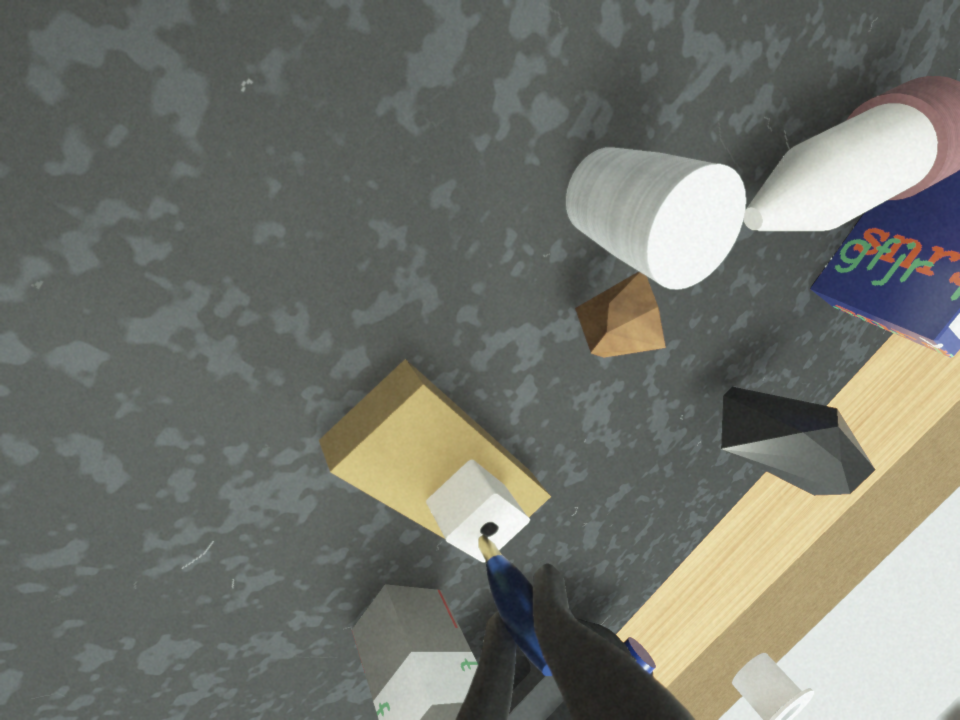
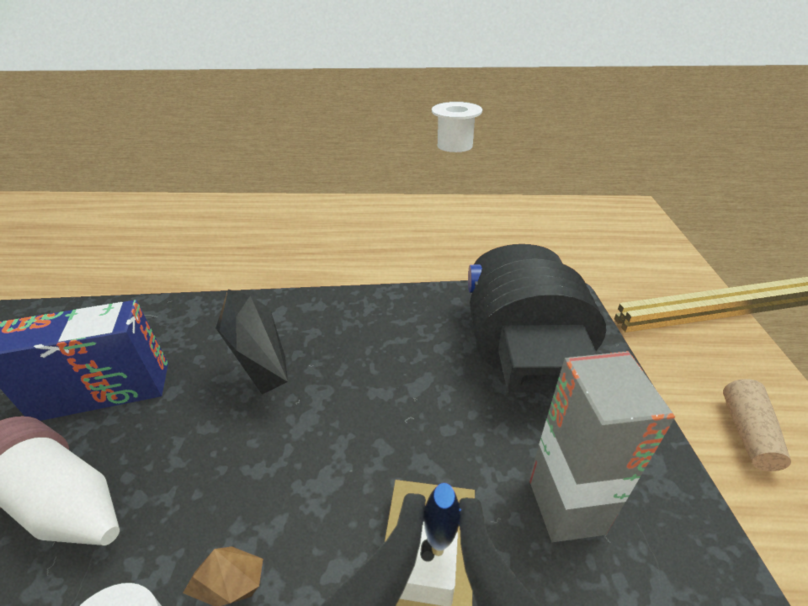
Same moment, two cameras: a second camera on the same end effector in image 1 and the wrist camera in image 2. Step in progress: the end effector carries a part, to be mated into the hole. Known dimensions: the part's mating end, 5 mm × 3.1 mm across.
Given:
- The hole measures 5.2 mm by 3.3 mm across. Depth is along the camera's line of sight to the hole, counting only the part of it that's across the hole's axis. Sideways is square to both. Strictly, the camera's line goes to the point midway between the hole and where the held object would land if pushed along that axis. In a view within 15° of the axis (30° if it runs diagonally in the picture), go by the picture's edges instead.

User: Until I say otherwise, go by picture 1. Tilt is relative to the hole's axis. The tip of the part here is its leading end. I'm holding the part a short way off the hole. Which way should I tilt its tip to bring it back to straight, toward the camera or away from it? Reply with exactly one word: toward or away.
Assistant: toward

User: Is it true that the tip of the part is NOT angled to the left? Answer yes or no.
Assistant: yes

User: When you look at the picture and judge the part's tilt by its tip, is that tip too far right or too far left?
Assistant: The tip is too far right.

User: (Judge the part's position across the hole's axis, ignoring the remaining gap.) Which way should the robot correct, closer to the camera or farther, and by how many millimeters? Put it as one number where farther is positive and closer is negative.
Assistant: -1 mm

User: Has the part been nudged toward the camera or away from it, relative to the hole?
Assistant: Away from it

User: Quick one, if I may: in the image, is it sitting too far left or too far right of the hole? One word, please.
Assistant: left
